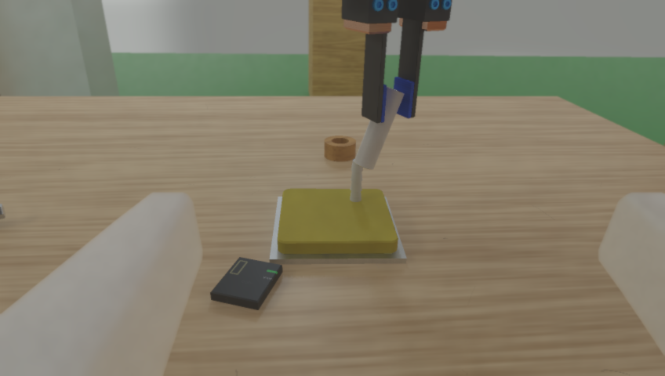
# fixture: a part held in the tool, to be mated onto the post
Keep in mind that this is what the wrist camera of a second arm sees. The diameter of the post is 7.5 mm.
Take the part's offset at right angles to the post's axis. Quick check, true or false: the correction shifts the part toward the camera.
False

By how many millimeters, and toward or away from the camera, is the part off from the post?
15 mm toward the camera.

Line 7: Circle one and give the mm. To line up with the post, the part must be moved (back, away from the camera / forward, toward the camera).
Back, away from the camera, 15 mm

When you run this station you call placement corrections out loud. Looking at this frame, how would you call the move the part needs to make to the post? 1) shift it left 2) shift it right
1

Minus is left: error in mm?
4 mm

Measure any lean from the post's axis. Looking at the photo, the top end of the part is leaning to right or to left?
right

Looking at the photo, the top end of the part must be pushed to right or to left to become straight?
left

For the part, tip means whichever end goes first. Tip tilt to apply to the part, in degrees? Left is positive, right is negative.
-18°

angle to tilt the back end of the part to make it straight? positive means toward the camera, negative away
+10°

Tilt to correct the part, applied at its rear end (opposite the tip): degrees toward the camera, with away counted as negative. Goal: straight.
10°
